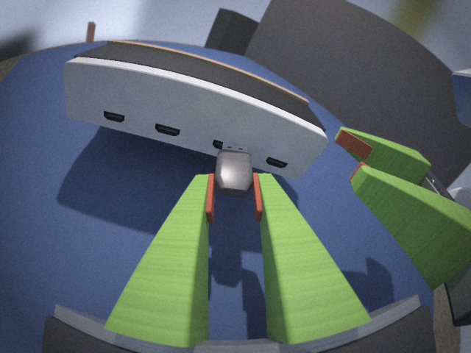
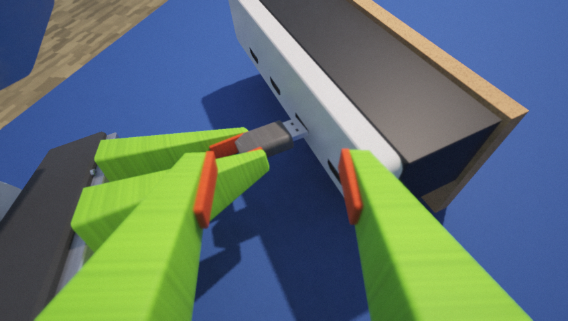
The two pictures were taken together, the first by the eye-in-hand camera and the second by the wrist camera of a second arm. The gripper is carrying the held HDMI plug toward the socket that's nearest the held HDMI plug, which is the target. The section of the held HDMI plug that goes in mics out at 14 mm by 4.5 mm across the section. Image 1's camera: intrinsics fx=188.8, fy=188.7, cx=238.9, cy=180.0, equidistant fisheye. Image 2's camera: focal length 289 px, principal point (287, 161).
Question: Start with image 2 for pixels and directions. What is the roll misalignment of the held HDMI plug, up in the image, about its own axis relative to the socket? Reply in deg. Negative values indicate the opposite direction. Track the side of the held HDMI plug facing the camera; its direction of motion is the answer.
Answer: +12

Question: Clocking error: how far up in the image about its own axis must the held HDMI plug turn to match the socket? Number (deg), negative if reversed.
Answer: -12

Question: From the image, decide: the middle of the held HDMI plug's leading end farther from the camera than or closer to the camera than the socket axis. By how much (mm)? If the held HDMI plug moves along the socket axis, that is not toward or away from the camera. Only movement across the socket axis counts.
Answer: Closer, 6 mm

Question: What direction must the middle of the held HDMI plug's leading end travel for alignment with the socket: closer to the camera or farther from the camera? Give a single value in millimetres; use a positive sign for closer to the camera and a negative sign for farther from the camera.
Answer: -6
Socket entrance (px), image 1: (224, 146)
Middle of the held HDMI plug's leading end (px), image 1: (234, 146)
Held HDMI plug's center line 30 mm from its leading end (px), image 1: (233, 184)
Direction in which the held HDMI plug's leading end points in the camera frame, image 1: [0.00, -0.71, 0.70]
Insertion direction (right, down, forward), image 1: [-0.02, -0.72, 0.69]
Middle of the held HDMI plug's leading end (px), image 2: (302, 127)
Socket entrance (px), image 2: (301, 124)
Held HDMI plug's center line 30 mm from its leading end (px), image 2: (248, 147)
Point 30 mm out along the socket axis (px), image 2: (249, 144)
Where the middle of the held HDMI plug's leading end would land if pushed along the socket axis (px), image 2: (305, 126)
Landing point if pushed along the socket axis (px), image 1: (234, 145)
